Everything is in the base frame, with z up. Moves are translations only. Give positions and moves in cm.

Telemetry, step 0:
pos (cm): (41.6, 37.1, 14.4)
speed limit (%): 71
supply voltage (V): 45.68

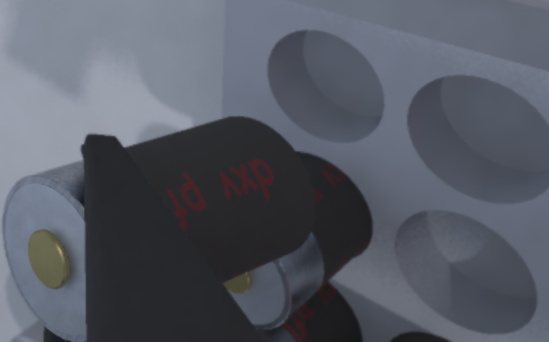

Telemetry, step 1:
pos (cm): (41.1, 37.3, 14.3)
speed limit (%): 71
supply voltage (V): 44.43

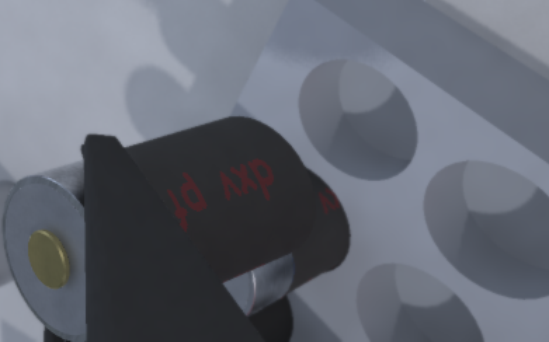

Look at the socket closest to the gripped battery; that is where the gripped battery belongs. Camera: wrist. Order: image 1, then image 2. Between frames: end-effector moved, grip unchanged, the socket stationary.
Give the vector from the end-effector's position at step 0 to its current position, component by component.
(-0.5, 0.2, -0.1)
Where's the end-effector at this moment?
(41.1, 37.3, 14.3)
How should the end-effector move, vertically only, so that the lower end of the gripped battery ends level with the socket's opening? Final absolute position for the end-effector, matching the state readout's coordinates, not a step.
(41.1, 37.3, 9.8)
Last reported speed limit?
71%
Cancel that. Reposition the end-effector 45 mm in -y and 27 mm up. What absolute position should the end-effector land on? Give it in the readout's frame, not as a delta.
(41.1, 32.8, 17.0)
